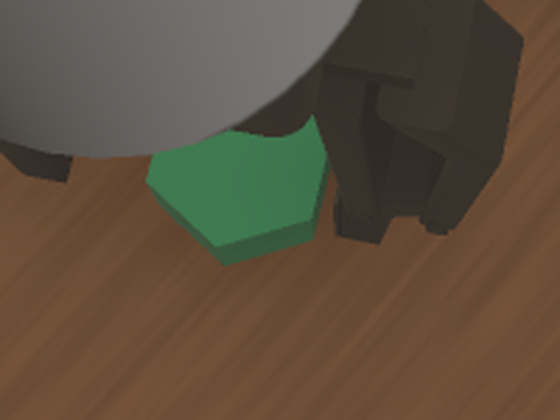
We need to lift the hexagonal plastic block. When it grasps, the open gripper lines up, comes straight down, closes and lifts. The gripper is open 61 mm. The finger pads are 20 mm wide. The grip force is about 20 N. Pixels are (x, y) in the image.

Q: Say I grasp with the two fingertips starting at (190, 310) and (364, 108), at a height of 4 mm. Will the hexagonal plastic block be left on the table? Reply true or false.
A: false
